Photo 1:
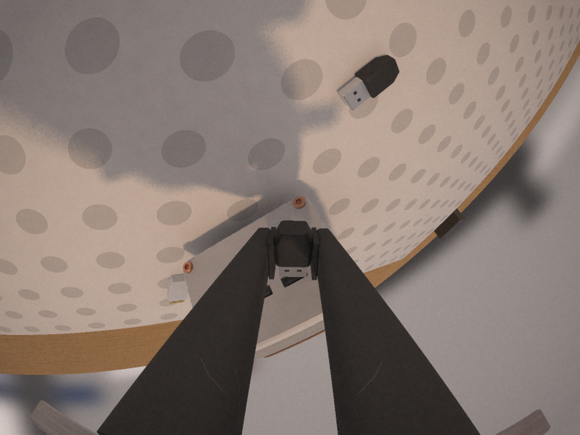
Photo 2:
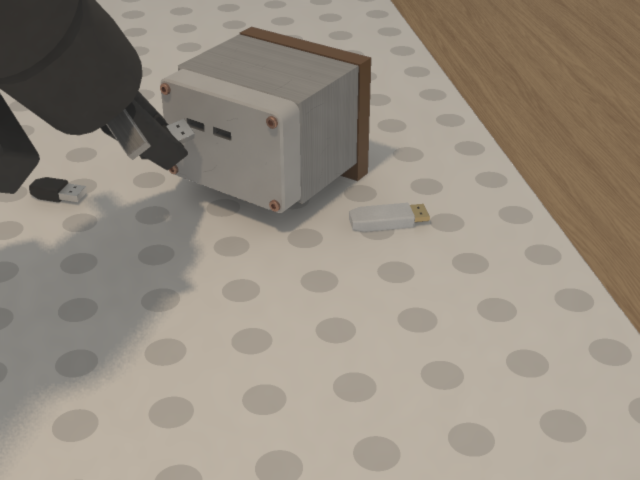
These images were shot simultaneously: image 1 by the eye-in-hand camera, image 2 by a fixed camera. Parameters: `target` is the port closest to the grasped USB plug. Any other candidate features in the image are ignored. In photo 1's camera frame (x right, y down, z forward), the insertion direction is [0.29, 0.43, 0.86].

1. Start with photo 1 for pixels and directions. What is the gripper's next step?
Tilt the grasped USB plug's back end 15.9 degrees left and 16.2 degrees down in the image, pivoting on its tip. Roll it 23.9 degrees counterclockwise, as seen from its back end. Shift the grasped USB plug 0.7 mm left and 1.0 mm down in the image. Then push it straight in.
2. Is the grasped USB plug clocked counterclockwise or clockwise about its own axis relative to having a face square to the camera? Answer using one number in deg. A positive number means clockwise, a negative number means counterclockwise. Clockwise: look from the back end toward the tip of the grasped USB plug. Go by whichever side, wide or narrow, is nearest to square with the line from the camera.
0.0
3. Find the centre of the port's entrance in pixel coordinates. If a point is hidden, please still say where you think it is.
(294, 276)
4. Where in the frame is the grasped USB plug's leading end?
(293, 272)
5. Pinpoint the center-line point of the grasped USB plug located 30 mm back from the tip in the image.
(293, 230)
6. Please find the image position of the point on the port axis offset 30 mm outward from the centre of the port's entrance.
(271, 259)
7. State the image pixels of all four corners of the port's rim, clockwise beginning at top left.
(280, 278), (303, 265), (308, 275), (284, 288)
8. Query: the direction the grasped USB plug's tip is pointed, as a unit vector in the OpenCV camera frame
[0.00, 0.68, 0.74]
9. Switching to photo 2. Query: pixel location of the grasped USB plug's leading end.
(189, 128)
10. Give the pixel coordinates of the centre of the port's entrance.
(195, 124)
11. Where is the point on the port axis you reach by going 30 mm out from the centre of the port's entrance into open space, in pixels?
(158, 146)
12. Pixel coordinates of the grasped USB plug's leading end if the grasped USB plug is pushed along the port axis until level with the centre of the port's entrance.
(194, 125)
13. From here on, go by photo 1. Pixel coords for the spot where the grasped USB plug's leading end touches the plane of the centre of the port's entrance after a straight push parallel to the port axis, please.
(295, 274)
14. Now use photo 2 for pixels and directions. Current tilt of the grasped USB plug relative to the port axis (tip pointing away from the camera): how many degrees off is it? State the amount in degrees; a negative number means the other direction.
-22.2
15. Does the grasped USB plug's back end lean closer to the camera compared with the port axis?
no
